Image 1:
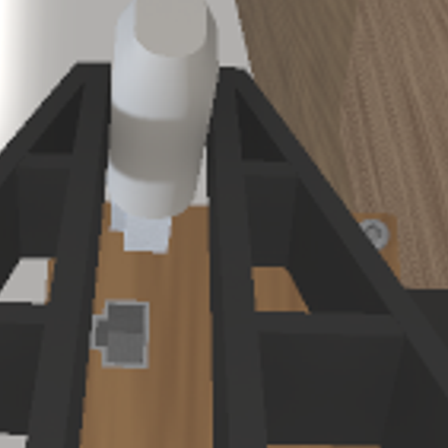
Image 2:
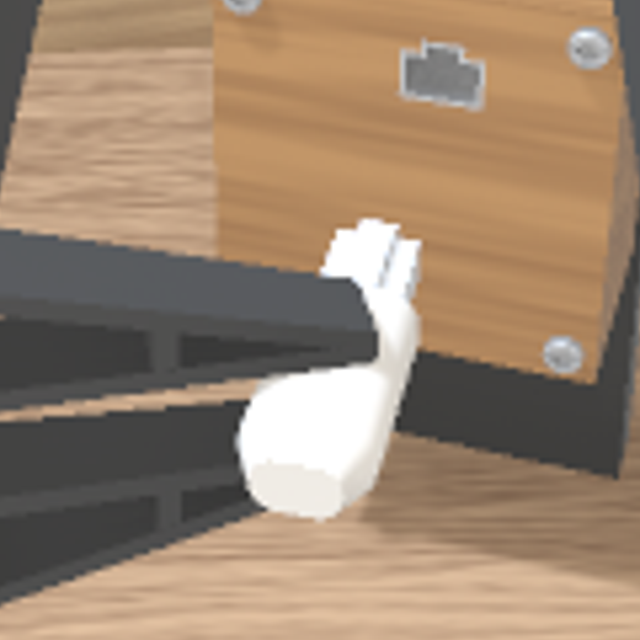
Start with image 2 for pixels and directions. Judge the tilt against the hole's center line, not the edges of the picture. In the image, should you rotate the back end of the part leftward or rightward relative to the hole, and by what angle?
Leftward, 4°
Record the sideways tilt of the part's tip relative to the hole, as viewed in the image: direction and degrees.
Left, 4°
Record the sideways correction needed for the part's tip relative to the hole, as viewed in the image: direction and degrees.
Right, 4°
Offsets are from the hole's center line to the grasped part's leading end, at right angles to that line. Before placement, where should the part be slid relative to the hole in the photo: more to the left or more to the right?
It should be slid more to the left.
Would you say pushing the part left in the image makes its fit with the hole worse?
No
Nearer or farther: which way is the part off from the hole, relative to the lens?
Farther
